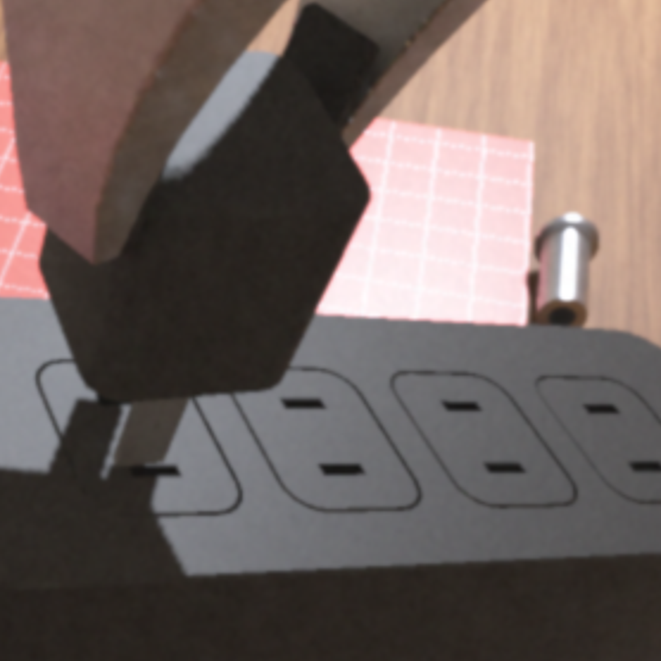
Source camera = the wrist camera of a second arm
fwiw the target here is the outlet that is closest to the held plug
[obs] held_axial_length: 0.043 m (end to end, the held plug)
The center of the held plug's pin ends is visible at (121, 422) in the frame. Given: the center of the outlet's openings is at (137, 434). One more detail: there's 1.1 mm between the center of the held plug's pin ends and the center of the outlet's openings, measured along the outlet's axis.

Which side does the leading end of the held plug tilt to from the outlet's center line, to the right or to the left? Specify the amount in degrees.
Right, 3.2°
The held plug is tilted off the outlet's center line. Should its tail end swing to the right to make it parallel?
Yes
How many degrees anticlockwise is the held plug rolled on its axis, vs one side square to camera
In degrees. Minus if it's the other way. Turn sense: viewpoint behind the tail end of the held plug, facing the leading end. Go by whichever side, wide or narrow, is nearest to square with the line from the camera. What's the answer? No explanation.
32.3
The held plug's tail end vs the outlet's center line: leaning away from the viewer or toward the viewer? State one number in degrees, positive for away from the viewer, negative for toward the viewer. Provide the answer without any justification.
-8.3
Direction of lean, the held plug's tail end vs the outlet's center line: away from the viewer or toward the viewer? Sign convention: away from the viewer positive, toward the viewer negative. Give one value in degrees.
-8.3
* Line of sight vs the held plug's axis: 44.4°
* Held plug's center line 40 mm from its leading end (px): (218, 152)
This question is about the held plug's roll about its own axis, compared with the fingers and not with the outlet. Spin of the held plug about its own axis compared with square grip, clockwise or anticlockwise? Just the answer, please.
Clockwise
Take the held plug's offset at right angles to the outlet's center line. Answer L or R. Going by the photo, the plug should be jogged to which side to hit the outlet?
R
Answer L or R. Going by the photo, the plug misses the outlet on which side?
L
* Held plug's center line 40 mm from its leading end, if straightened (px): (251, 134)
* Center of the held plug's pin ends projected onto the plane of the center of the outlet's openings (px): (119, 429)
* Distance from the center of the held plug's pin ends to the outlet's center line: 2.5 mm
